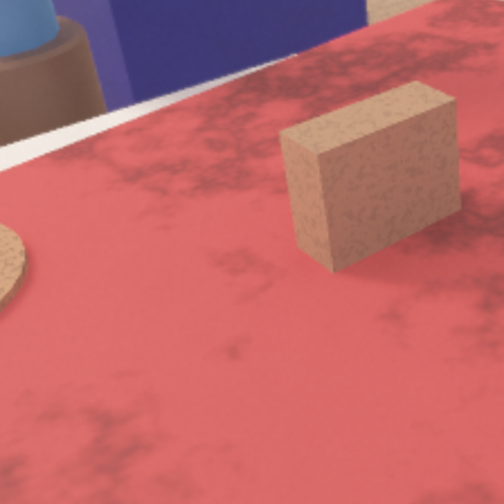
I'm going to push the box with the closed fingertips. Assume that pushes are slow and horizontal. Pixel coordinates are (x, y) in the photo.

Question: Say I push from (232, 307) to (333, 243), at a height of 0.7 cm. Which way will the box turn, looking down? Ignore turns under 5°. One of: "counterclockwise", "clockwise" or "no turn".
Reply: no turn
